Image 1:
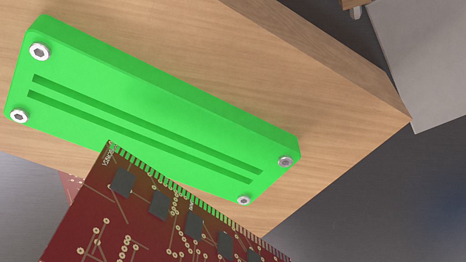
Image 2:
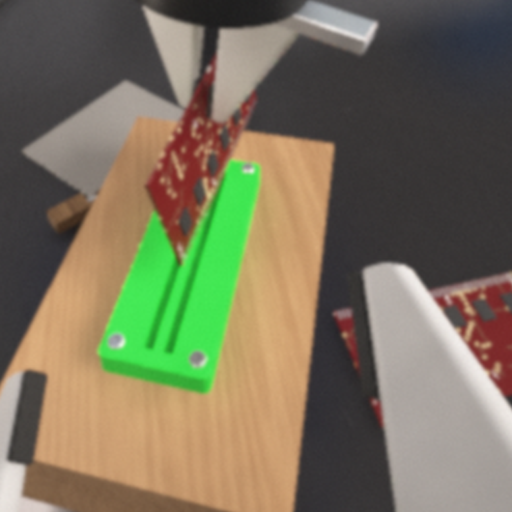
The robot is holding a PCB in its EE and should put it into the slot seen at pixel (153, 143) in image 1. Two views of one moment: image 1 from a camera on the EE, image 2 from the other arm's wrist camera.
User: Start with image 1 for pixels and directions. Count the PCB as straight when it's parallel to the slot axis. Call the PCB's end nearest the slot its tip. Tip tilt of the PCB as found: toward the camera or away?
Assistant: As found, the tip is tilted 11° away from the camera.
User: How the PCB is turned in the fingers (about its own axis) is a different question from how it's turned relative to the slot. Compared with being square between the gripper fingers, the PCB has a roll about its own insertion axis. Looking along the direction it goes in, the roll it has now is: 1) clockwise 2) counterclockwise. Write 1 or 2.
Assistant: 2
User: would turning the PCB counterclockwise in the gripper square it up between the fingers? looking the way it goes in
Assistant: no
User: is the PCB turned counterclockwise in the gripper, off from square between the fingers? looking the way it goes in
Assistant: yes
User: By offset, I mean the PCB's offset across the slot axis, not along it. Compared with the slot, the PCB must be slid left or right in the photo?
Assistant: Left
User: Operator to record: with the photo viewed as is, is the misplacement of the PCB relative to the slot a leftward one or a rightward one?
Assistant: Rightward
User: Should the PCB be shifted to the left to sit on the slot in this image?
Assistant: Yes
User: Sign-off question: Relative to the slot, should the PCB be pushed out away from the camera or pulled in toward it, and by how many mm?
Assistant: In toward the camera, 13.6 mm
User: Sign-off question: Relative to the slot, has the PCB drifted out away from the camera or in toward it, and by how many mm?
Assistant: Out away from the camera, 13.6 mm
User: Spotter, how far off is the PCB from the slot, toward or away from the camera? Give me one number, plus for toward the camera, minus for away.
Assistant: -13.6 mm
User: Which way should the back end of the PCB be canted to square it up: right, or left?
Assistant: It should be canted right.
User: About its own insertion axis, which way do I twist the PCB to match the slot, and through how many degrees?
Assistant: Counterclockwise, through 9 degrees.
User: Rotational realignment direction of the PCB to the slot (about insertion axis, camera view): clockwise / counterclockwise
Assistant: counterclockwise
